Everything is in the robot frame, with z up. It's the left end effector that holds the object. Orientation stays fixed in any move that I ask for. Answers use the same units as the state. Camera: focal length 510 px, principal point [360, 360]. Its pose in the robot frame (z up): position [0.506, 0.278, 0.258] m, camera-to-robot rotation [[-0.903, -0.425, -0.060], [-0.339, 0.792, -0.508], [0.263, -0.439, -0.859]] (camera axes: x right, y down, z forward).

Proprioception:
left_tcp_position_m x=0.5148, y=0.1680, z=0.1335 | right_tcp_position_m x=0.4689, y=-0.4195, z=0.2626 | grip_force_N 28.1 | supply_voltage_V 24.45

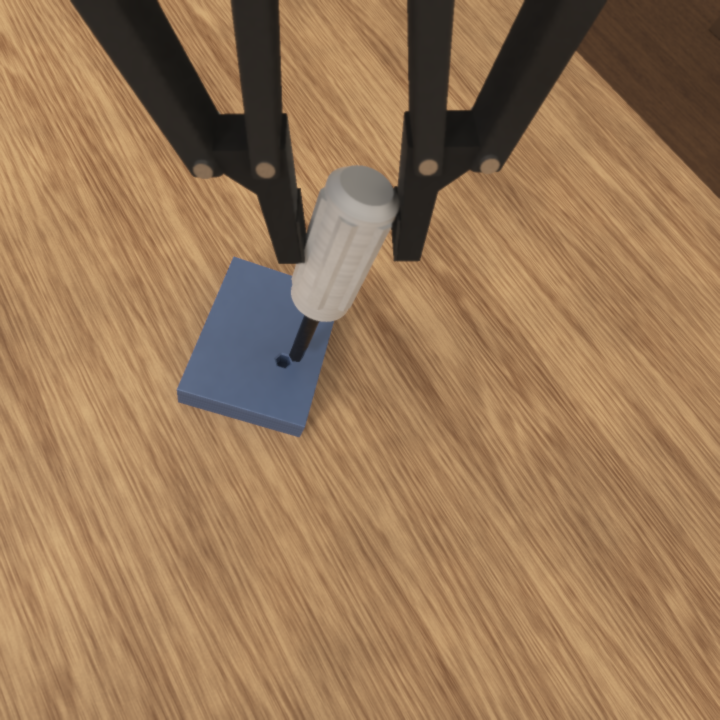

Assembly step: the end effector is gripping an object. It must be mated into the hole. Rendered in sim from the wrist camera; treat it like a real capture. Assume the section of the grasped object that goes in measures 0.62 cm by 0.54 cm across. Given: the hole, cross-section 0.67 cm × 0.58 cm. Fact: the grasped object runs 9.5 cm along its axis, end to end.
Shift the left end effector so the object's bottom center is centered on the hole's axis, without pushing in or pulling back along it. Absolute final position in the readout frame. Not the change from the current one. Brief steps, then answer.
Now at x=0.5148, y=0.1680, z=0.1335
Move by x=0.0044, y=0.0009, z=0.0000
x: 0.5148 + 0.0044 = 0.5192
y: 0.1680 + 0.0009 = 0.1689
z: 0.1335 + 0.0000 = 0.1335
=> x=0.5192, y=0.1689, z=0.1335
